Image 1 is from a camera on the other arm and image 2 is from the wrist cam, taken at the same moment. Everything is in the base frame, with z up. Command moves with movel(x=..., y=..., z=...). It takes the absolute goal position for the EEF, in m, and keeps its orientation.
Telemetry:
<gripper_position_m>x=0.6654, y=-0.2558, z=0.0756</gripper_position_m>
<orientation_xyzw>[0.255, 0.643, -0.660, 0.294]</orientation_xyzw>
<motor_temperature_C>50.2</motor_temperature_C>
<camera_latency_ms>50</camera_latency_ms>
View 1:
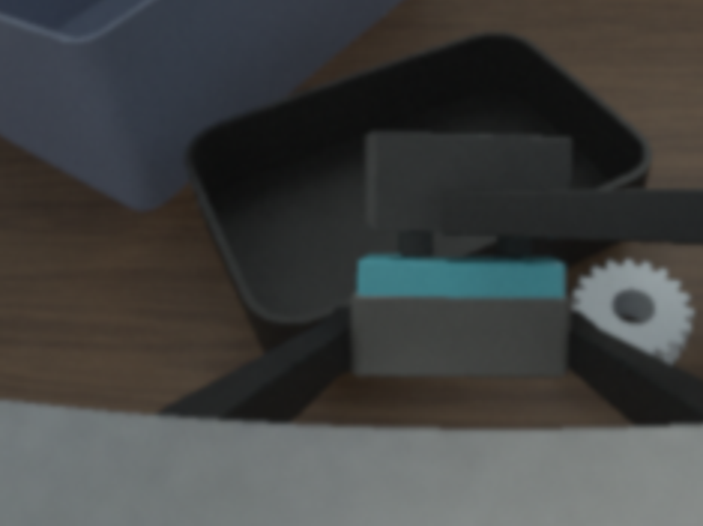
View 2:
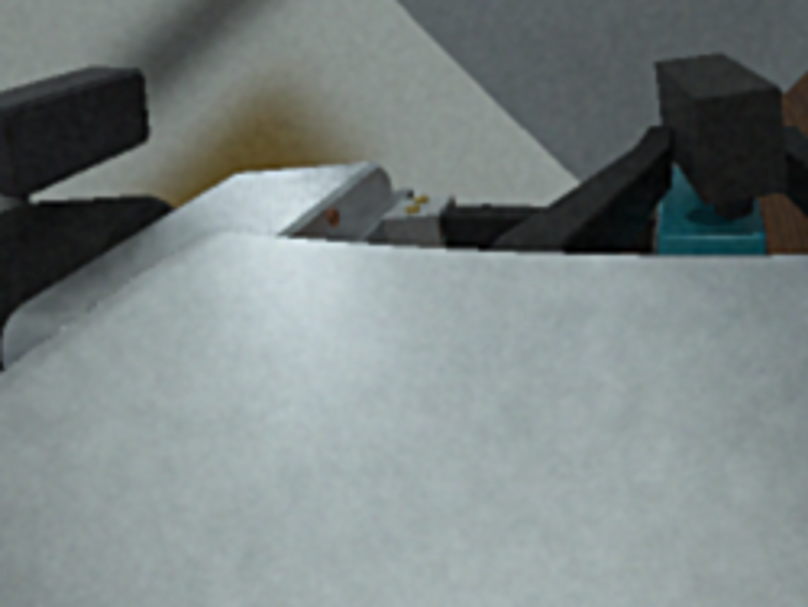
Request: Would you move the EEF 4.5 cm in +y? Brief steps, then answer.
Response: Now at x=0.6654, y=-0.2558, z=0.0756
Move by x=0.0000, y=0.0450, z=0.0000
x: 0.6654 + 0.0000 = 0.6654
y: -0.2558 + 0.0450 = -0.2108
z: 0.0756 + 0.0000 = 0.0756
=> movel(x=0.6654, y=-0.2108, z=0.0756)
